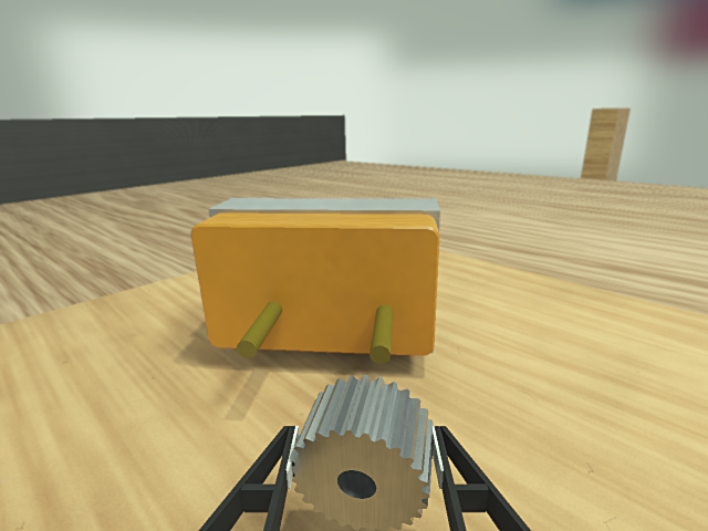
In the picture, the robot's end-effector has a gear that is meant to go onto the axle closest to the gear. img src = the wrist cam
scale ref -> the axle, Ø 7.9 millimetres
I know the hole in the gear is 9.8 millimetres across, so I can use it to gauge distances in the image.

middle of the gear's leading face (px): (371, 424)
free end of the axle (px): (380, 354)
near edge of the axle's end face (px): (381, 345)
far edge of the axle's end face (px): (379, 363)
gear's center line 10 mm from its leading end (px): (364, 453)
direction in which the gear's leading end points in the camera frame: [0.20, -0.41, 0.89]
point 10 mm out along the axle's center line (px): (378, 370)
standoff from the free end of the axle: 39 mm
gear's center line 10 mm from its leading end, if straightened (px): (368, 451)
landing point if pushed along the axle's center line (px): (380, 350)
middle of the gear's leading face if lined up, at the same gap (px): (371, 430)
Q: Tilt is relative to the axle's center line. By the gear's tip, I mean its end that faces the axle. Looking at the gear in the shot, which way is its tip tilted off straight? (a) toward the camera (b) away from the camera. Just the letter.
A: a
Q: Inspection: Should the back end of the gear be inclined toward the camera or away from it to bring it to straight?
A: The back end should be inclined 4.8° toward the camera.
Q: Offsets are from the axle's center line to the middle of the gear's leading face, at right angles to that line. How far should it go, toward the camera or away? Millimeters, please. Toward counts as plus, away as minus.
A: -2 mm
